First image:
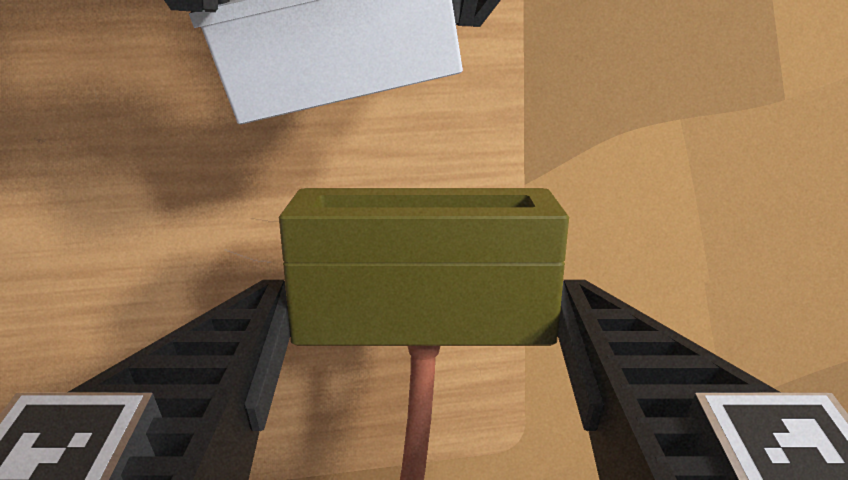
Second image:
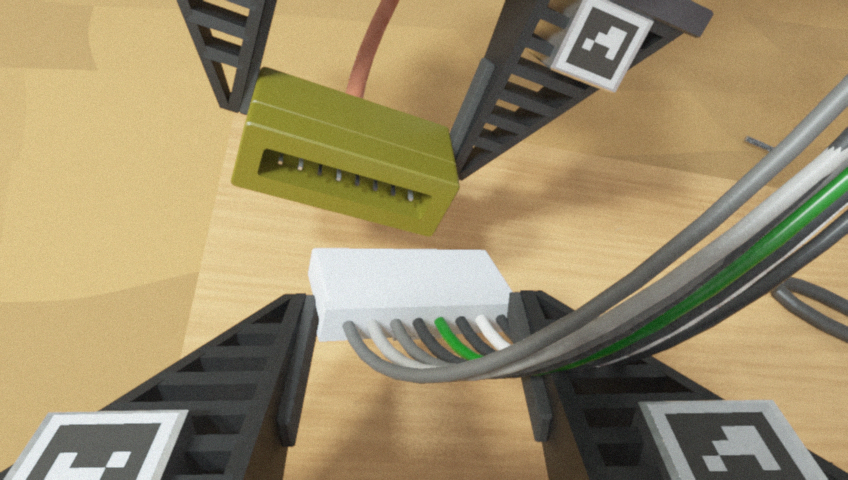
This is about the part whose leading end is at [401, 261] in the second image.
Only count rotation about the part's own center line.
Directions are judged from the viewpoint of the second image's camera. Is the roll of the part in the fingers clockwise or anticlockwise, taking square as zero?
Clockwise
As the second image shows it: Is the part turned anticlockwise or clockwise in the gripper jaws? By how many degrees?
15 deg clockwise
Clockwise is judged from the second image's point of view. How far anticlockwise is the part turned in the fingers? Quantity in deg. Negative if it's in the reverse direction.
-15
